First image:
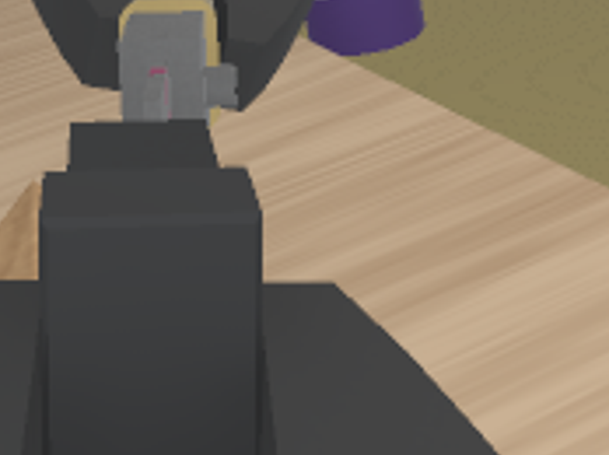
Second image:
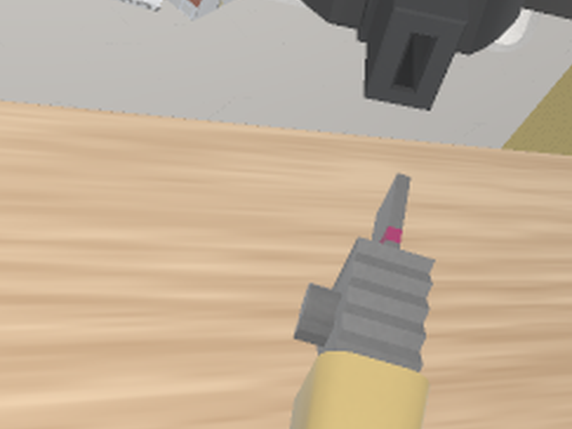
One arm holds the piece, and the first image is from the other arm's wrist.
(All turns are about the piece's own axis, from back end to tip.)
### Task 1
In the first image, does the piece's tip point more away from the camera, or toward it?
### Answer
Toward
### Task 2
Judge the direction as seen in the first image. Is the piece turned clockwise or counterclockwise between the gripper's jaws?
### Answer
Counterclockwise
